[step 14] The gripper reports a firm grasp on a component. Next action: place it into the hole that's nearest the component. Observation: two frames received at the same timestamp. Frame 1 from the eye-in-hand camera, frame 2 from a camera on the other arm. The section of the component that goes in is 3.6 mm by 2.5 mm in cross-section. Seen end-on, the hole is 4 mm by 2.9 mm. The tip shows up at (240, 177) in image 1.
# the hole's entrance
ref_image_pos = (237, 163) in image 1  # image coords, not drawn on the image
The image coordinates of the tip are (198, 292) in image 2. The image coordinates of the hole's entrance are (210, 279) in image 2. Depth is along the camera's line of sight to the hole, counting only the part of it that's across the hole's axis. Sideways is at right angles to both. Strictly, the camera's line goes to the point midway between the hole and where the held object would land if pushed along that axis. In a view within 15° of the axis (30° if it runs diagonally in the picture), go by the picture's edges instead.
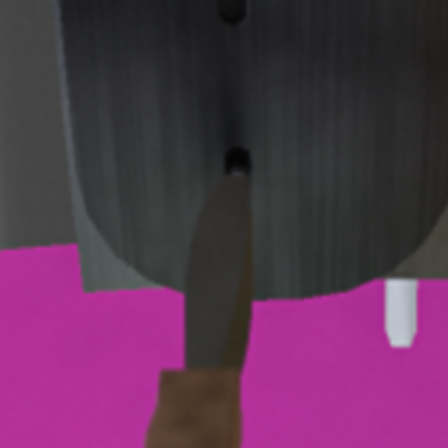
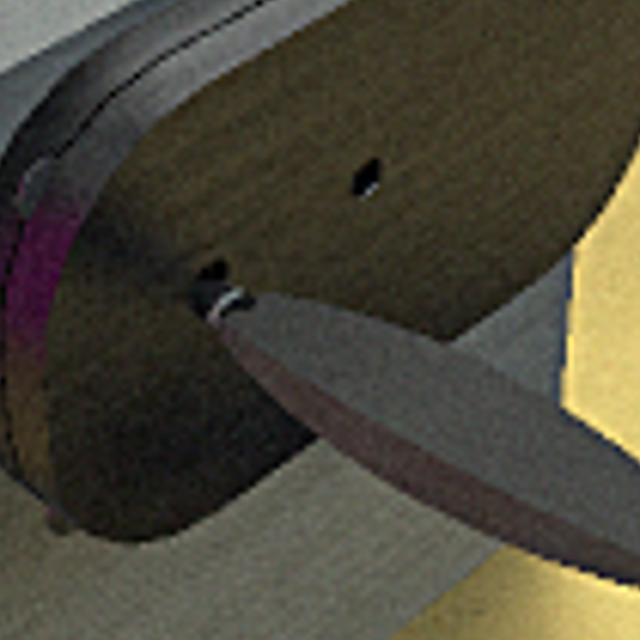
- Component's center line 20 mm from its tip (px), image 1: (227, 255)
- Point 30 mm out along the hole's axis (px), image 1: (244, 275)
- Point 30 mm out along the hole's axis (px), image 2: (526, 464)
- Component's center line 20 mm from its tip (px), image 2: (392, 398)
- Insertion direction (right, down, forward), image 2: [-0.67, -0.39, 0.63]
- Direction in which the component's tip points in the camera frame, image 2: [-0.63, -0.34, 0.70]
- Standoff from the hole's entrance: 0.2 mm
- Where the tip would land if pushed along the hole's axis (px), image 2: (196, 291)
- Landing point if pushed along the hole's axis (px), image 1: (240, 176)
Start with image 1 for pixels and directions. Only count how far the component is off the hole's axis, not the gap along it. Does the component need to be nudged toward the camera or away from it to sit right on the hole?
Toward it
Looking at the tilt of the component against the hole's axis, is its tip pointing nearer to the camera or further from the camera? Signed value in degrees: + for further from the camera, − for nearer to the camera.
-2
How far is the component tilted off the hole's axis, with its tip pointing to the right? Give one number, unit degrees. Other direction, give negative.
5
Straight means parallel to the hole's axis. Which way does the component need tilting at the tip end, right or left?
Left
